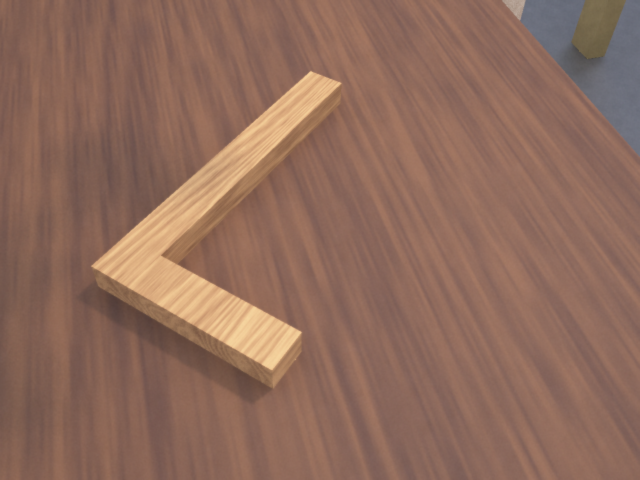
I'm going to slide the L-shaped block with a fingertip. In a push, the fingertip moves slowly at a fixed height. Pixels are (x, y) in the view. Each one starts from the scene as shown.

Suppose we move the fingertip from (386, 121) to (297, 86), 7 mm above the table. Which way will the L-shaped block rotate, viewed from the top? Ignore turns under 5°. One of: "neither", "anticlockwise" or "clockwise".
anticlockwise

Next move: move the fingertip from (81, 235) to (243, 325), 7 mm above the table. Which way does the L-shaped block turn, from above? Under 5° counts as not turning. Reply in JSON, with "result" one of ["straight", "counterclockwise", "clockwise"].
{"result": "counterclockwise"}

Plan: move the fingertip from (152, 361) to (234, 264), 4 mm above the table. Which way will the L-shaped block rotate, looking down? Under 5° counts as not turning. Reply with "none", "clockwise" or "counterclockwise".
counterclockwise
